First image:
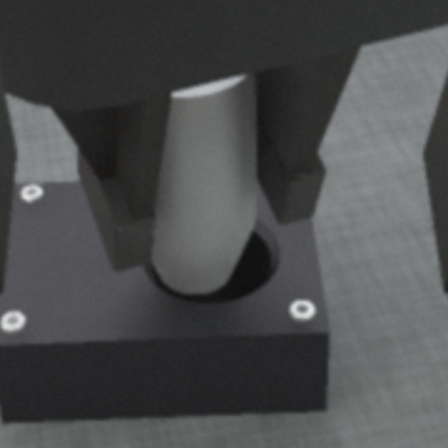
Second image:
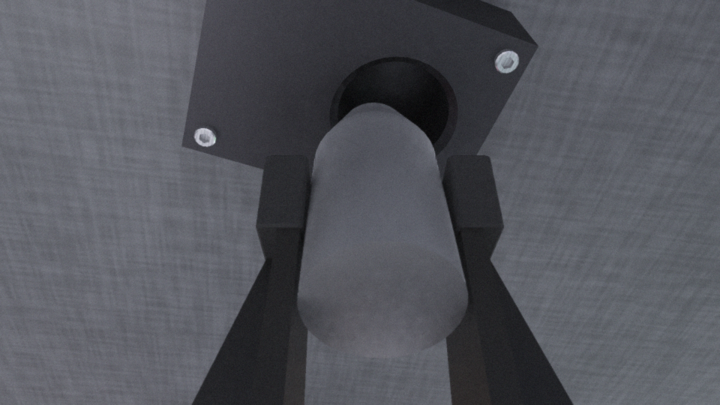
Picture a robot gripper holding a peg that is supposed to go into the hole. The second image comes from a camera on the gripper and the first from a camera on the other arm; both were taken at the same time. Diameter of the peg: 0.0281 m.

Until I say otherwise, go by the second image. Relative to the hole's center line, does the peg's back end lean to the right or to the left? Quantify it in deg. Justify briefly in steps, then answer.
Leading end at (372, 132)
50 mm back along its center line: (380, 269)
If it were straight, that would be at (380, 269)
The difference has a component of 0.0 px to the left
At about 5.62 px/mm, that's 0.0 / 5.62 = 0.0 mm
Its back end leans asin(0.0 / 50) = 0° that way
Answer: 0°
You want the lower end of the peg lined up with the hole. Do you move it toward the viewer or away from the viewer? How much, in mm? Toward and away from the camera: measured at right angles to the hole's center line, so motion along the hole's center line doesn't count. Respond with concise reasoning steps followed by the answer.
The second image: leading end at (372, 132), hole at (393, 118)
The first image: leading end at (195, 268), hole at (210, 253)
Let g be the gap along the axis, d the offset away from the second image's camera, and s the offset to the right in the second image
s ≈ -5.5 mm
In the second image it looks 2.6 mm out along the axis: 0.47 g + 0.88 d + 0.04 s = 2.6
In the first image it looks -3.3 mm out along the axis: 0.73 g - 0.62 d + 0.3 s = -3.3
Solving: g = 0.3 mm, d = 3.0 mm
Answer: 3.0 mm toward
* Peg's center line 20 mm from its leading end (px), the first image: (192, 201)
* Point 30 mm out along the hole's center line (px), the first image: (207, 152)
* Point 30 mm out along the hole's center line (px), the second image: (402, 187)
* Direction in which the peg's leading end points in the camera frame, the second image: [0.00, -0.60, 0.80]
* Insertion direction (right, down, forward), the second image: [0.00, -0.60, 0.80]
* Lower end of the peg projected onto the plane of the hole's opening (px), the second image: (372, 131)
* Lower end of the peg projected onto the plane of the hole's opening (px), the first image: (195, 269)
